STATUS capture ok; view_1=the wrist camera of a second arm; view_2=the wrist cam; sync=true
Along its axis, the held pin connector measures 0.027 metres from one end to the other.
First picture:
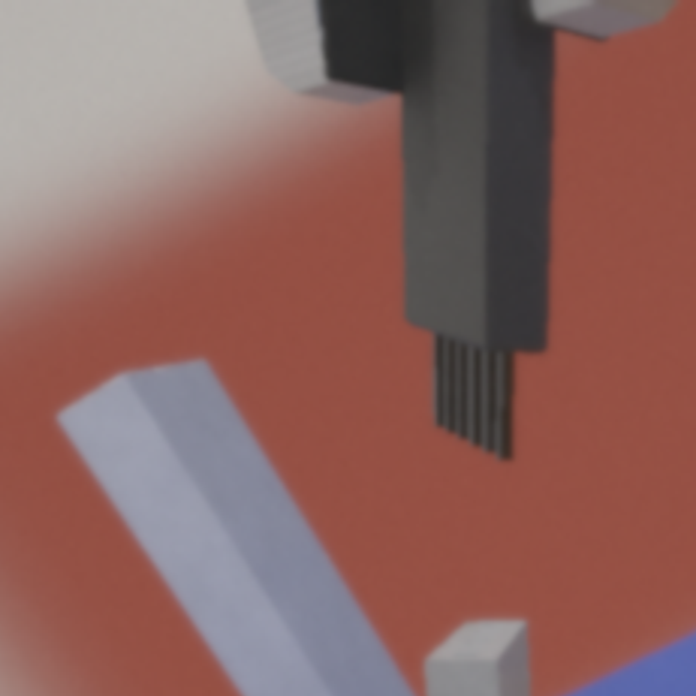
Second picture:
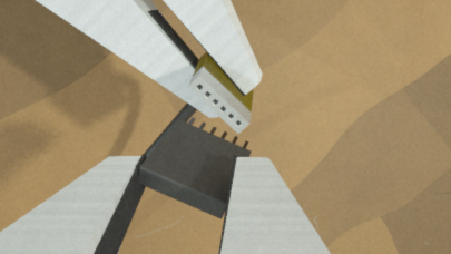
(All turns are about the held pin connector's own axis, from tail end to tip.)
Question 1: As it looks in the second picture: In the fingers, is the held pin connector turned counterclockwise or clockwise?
clockwise
